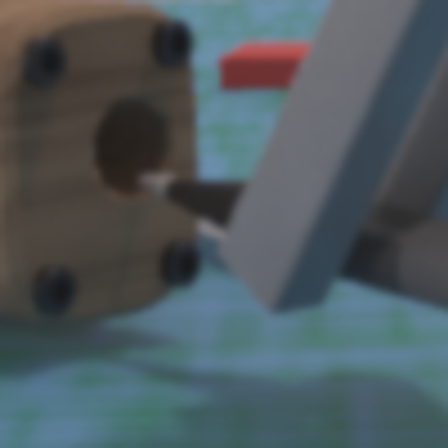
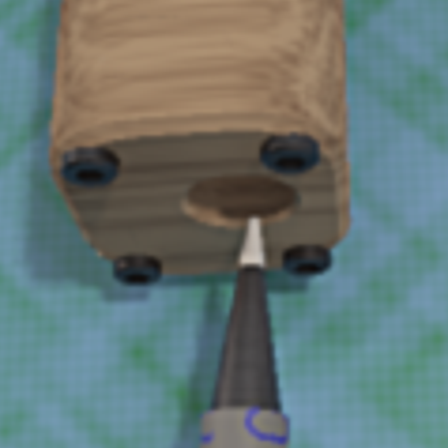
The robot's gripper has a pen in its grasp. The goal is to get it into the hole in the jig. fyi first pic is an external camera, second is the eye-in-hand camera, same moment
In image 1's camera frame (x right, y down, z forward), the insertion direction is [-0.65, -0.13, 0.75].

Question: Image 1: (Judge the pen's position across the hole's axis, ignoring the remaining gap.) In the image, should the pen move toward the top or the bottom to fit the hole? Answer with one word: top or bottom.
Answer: top
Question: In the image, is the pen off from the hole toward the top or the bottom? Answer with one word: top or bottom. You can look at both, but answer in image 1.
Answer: bottom
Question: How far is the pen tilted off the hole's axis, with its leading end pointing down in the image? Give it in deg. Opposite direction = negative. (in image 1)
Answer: -5
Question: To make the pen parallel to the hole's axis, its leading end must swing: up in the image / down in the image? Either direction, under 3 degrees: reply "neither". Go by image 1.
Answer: Down
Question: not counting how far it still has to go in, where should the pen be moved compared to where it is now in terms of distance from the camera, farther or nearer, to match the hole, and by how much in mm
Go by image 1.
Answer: nearer, 1.9 mm
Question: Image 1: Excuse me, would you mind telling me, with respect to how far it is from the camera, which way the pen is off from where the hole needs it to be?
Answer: Too far from the camera
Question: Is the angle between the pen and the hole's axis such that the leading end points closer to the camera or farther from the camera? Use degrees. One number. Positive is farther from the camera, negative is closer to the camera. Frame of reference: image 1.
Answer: +2
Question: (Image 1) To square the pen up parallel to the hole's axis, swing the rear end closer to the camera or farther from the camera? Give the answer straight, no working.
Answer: Farther
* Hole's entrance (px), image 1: (133, 147)
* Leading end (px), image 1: (142, 181)
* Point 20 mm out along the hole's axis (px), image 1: (249, 161)
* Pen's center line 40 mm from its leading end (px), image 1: (369, 243)
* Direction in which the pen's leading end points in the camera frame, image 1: [-0.60, -0.22, 0.77]
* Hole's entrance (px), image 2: (240, 202)
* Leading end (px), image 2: (254, 219)
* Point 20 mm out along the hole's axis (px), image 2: (242, 375)
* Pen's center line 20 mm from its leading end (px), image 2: (246, 393)
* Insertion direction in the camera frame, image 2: [-0.05, -0.97, 0.22]
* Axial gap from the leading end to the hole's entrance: 0.2 mm
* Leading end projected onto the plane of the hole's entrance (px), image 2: (254, 217)
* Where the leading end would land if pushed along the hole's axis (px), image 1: (141, 181)
